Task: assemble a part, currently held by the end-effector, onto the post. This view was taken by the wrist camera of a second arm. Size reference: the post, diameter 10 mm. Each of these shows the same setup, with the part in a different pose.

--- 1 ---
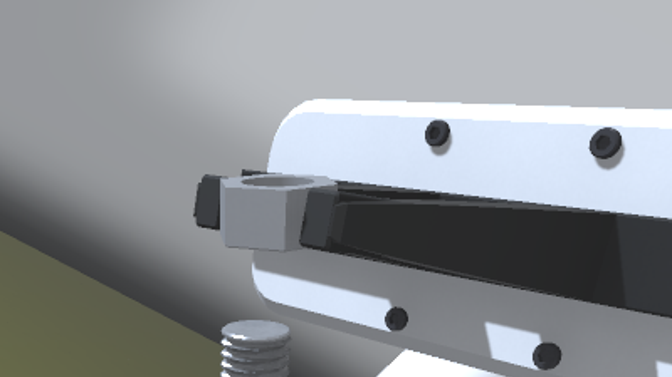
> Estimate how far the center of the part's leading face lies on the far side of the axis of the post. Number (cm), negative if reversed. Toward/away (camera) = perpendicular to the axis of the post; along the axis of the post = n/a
1.6
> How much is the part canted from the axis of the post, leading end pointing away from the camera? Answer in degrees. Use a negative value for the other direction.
1
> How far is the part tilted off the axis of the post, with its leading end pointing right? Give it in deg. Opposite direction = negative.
1

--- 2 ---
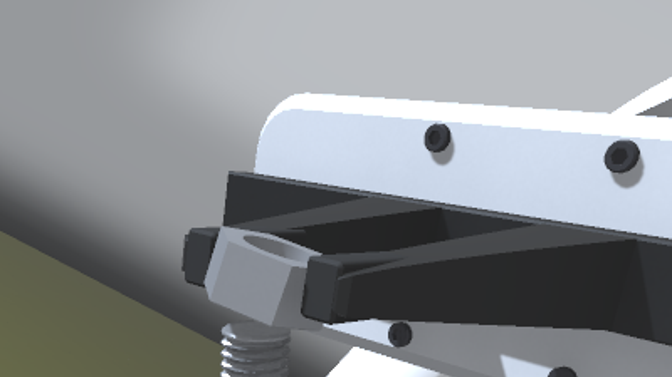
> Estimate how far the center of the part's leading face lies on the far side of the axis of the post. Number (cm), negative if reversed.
0.2
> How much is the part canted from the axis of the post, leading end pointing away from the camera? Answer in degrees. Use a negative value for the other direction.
0
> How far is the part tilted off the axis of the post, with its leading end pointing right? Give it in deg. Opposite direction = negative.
-16

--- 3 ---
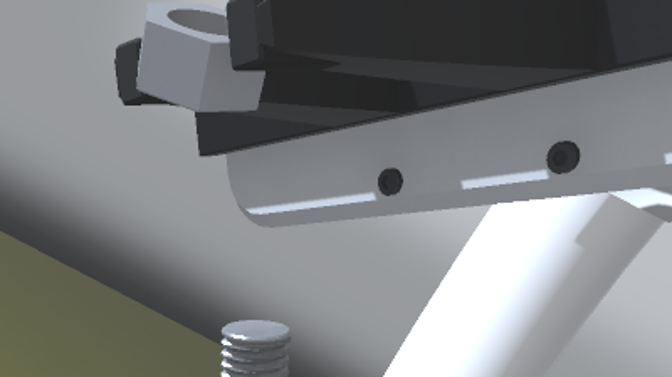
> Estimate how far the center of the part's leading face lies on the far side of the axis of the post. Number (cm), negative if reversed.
0.8
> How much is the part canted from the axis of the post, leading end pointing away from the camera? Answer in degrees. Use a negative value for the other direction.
15
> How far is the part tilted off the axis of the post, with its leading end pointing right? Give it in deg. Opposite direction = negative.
-11

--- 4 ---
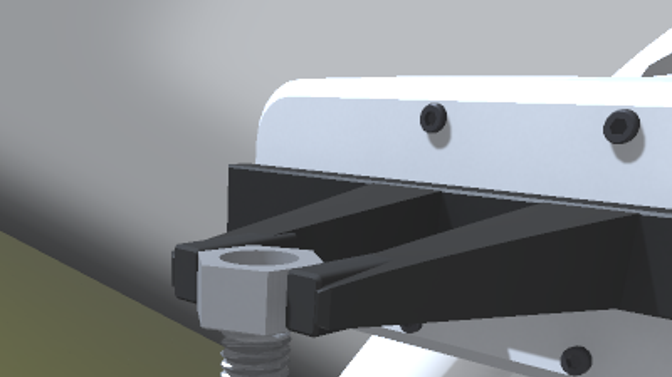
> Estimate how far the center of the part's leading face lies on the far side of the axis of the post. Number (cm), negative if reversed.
0.0
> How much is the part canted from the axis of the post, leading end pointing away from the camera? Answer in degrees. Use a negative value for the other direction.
0
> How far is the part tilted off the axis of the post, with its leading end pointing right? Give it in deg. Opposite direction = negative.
0

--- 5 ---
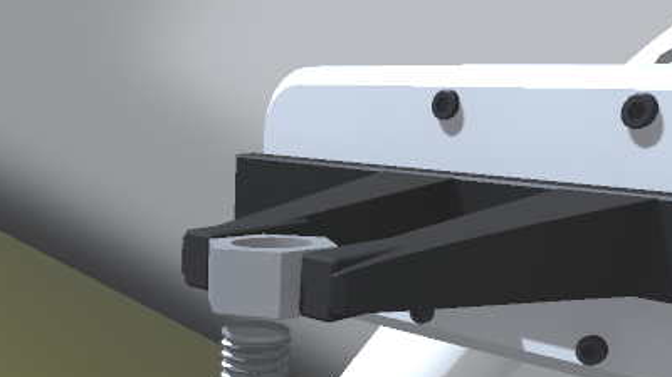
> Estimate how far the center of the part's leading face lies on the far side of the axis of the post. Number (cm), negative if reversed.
-0.2
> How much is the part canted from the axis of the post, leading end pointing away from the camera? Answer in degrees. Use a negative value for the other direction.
-3
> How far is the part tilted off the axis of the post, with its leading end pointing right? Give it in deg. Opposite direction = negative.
1
